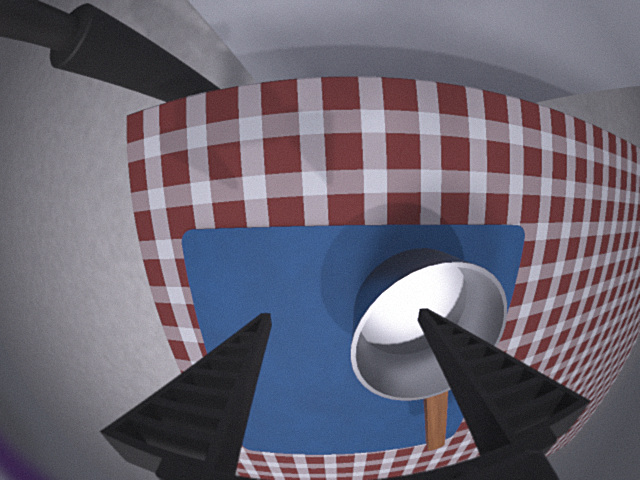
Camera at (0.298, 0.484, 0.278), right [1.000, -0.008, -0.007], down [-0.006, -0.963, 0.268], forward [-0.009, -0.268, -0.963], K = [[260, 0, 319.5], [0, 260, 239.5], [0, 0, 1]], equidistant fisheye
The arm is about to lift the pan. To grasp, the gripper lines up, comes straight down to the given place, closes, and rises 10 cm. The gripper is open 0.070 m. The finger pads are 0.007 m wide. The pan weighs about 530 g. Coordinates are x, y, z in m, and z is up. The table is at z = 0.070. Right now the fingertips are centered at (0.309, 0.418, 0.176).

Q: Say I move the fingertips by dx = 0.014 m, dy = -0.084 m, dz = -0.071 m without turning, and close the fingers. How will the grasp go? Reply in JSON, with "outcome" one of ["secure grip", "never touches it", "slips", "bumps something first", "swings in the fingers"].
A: {"outcome": "swings in the fingers"}

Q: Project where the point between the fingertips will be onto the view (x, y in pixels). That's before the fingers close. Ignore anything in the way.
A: (351, 354)

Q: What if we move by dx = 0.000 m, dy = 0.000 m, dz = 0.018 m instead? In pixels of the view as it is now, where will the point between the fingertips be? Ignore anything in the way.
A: (349, 341)

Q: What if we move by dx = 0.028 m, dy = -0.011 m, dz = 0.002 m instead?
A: (401, 336)

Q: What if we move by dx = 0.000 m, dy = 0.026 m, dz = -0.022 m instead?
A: (343, 251)

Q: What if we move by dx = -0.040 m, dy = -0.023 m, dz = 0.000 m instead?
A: (265, 354)

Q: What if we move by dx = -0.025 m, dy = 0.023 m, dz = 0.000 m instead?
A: (289, 273)

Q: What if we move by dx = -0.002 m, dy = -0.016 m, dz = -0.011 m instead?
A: (338, 333)
